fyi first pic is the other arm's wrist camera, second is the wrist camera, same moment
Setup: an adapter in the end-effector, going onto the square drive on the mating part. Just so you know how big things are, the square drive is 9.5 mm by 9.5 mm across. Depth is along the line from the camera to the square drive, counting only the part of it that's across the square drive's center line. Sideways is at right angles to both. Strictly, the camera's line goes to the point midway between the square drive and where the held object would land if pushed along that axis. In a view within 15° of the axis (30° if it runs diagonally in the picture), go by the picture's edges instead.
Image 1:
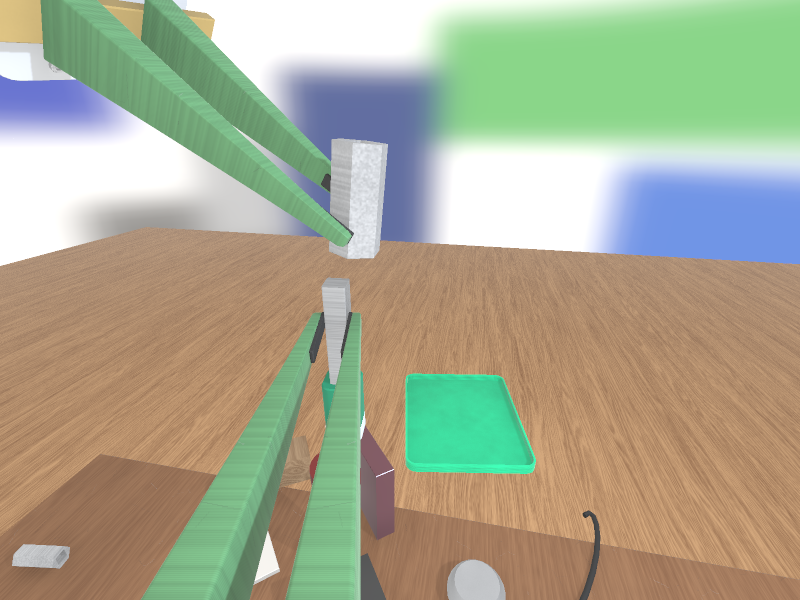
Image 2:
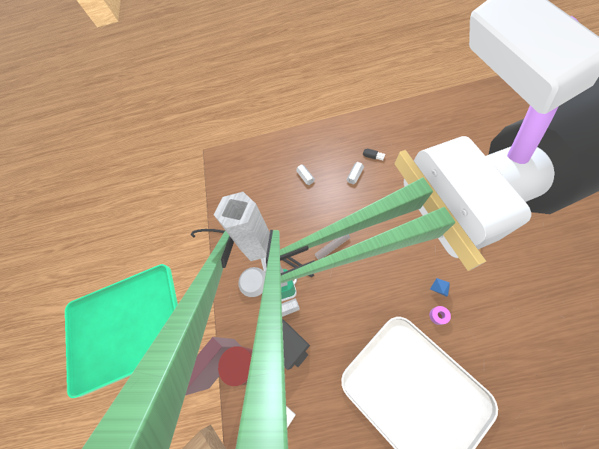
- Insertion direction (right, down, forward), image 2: [0.08, 0.42, 0.91]
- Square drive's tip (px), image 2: (269, 262)
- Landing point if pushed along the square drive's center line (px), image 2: (261, 252)
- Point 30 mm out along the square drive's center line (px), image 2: (259, 245)
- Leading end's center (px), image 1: (354, 251)

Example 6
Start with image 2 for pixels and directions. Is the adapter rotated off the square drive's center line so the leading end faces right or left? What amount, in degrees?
Right, 0.5°

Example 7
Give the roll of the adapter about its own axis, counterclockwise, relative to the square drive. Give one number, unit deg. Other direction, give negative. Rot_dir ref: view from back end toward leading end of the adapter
-33.6

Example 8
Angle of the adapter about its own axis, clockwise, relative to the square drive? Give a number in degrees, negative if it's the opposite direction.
+33.6

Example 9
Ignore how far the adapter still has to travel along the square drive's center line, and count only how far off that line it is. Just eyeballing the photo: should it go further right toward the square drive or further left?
It should go further right.

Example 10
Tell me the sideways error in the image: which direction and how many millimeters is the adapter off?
Left, 1.3 mm
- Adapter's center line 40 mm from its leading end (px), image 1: (360, 143)
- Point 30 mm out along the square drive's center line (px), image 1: (330, 208)
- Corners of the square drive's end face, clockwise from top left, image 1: (327, 277), (349, 278), (344, 288), (320, 286)
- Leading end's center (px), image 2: (257, 245)

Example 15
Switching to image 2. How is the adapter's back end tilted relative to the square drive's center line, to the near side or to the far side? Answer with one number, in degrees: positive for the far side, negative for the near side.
+5.5
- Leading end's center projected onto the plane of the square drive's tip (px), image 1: (356, 280)

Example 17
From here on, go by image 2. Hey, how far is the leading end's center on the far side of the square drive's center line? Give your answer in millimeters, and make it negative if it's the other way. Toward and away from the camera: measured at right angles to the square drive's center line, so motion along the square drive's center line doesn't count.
+8.3

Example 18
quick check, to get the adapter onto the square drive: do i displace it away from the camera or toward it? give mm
toward the camera, 8.3 mm
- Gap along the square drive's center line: 12.5 mm
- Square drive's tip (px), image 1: (335, 282)
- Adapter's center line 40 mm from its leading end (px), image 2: (235, 209)

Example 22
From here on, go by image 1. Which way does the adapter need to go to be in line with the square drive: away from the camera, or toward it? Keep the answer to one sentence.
It needs to go toward the camera.

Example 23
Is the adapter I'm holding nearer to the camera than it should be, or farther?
It's farther than it should be.
